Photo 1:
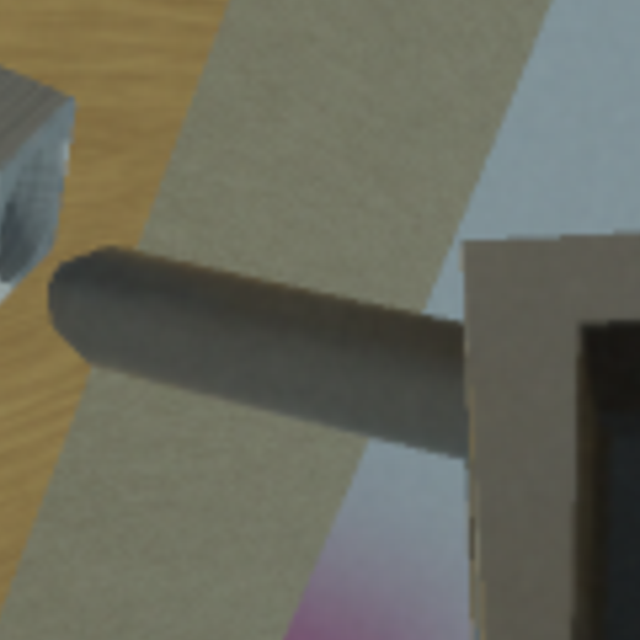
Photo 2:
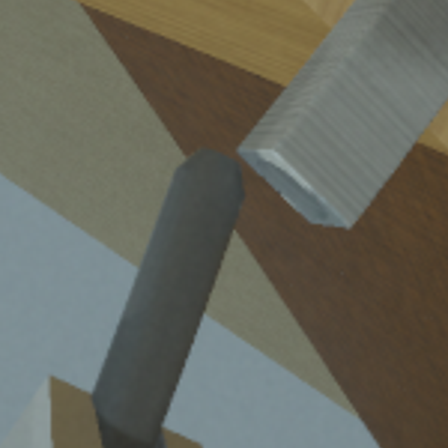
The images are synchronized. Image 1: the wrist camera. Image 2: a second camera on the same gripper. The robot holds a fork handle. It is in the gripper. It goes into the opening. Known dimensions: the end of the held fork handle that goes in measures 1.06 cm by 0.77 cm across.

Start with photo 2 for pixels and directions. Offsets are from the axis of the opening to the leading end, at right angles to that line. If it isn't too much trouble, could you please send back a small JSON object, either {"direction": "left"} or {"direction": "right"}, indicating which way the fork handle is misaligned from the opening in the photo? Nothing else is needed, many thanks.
{"direction": "left"}

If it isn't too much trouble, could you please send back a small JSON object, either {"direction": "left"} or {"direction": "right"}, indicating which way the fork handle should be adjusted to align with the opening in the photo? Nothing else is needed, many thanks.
{"direction": "right"}

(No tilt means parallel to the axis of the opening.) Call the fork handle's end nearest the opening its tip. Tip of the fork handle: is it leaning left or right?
Left.

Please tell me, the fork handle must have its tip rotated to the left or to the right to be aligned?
To the right.

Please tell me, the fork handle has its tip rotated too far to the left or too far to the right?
Too far to the left.
